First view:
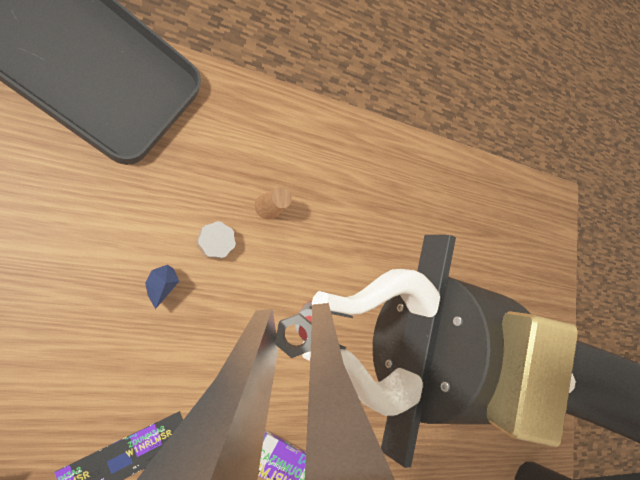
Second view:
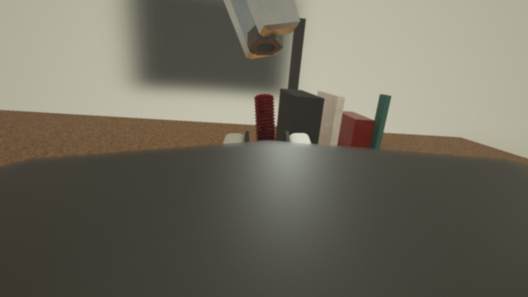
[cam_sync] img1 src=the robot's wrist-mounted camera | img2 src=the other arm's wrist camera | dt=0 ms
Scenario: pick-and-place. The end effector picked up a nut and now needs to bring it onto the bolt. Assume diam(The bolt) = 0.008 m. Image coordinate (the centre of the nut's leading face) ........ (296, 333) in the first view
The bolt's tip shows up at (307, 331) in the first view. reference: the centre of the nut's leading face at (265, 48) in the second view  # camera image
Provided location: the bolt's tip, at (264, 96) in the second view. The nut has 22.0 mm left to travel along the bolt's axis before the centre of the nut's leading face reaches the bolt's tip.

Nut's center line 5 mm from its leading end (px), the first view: (295, 335)
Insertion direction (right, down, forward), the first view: [0.01, 0.08, 1.00]
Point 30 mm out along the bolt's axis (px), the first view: (303, 344)

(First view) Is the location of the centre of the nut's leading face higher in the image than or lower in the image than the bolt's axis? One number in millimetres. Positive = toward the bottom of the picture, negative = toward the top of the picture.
-2

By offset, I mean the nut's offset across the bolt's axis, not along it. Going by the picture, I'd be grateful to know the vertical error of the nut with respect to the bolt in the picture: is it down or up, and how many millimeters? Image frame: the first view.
Up, 2 mm

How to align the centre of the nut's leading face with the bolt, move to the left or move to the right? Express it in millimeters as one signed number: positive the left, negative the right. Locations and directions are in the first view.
-3
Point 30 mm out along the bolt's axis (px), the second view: (260, 25)
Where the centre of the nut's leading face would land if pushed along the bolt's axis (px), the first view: (300, 325)
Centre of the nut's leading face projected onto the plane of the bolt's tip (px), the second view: (267, 99)
